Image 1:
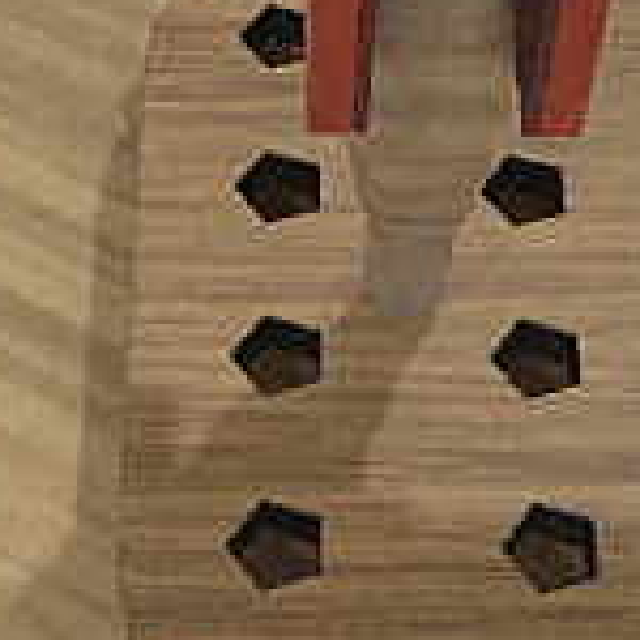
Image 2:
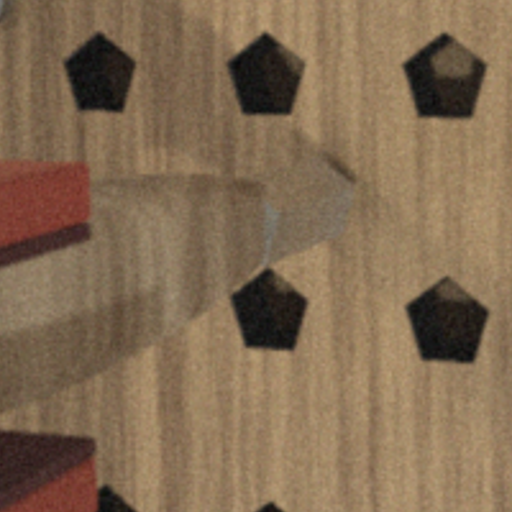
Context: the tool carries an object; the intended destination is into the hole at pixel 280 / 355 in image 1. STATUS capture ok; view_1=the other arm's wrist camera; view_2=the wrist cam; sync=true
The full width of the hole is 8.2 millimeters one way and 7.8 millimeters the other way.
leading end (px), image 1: [406, 284]
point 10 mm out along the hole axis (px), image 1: [282, 293]
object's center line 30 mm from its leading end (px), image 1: [429, 89]
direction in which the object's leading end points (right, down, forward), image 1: [-0.02, 0.54, 0.84]
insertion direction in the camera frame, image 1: [-0.03, 0.59, 0.81]
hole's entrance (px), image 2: [265, 77]
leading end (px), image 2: [321, 198]
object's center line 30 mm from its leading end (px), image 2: [59, 287]
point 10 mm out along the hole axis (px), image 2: [199, 87]
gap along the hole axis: 1.5 mm
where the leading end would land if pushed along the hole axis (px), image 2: [329, 195]
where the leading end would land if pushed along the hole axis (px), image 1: [405, 294]
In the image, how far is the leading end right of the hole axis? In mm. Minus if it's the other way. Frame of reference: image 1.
10.8
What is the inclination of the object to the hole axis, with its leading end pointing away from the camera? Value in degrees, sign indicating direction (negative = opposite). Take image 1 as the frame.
3
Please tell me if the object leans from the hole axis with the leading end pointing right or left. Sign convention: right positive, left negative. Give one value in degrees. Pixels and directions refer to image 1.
0
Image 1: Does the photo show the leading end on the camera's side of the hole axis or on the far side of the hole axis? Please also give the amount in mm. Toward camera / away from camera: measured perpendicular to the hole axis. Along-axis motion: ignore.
far side, 7.6 mm
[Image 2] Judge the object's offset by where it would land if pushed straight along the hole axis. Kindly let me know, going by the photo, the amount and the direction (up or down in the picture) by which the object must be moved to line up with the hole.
Up, 12.7 mm
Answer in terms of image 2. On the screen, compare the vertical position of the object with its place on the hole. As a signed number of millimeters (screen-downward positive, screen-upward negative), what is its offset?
+12.7 mm
